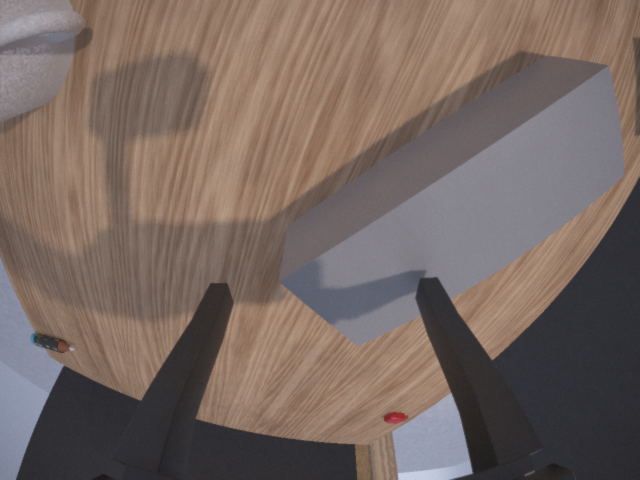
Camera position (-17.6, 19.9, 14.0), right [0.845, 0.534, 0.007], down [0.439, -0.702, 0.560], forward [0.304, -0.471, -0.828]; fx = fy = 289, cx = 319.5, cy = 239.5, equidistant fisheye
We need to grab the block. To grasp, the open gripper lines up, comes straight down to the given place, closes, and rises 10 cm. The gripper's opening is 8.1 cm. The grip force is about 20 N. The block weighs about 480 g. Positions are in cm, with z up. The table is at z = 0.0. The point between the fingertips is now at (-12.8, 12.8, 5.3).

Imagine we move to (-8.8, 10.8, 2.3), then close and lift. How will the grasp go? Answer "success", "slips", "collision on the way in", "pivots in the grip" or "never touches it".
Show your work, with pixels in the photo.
Open fingertips: (293, 305) and (427, 299)
Their height above the table: 2.3 cm
Way in: clear.
The fingers overlap it by 2.3 cm from their tips.
They meet a corner or a slope.
That's too steep for friction to hold.
Answer: slips

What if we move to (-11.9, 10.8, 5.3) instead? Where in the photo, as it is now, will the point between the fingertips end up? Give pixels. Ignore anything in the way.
(318, 325)

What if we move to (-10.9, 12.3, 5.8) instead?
(355, 324)

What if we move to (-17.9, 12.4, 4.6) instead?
(213, 235)

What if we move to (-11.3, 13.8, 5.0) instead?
(366, 285)
